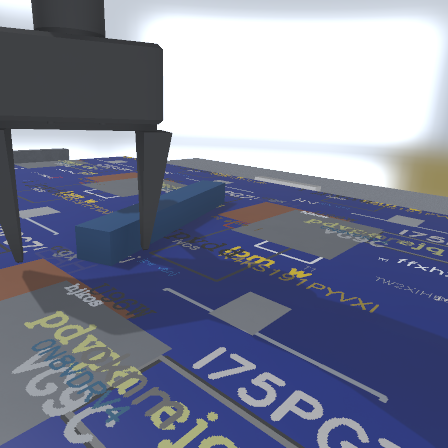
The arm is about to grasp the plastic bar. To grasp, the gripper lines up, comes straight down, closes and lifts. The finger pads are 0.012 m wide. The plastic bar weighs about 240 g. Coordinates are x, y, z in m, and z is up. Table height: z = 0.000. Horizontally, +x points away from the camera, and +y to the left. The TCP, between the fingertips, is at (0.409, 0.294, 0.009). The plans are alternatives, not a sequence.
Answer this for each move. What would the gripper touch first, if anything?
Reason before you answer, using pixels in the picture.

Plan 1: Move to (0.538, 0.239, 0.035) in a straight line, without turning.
Path of the gripper's tip: (85, 253) to (174, 193)
Height above the table: 0.009 m to 0.035 m
Nothing is in the way.
Answer: Nothing

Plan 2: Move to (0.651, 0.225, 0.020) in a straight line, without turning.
Path of the gripper's tip: (85, 253) to (193, 187)
Height above the table: 0.009 m to 0.020 m
After 0.082 m, a finger hits the plastic bar at (176, 203).
Answer: The plastic bar

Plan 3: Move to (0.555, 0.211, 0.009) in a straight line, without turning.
Path of the gripper's tip: (85, 253) to (198, 211)
Height above the table: 0.009 m to 0.009 m
After 0.085 m, a finger hits the plastic bar at (106, 214).
Answer: The plastic bar

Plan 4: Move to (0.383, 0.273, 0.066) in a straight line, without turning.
Path of the gripper's tip: (85, 253) to (97, 193)
Height above the table: 0.009 m to 0.066 m
Nothing is in the way.
Answer: Nothing

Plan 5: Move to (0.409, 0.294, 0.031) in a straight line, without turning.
Path of the gripper's tip: (85, 253) to (84, 228)
Height above the table: 0.009 m to 0.031 m
Nothing is in the way.
Answer: Nothing
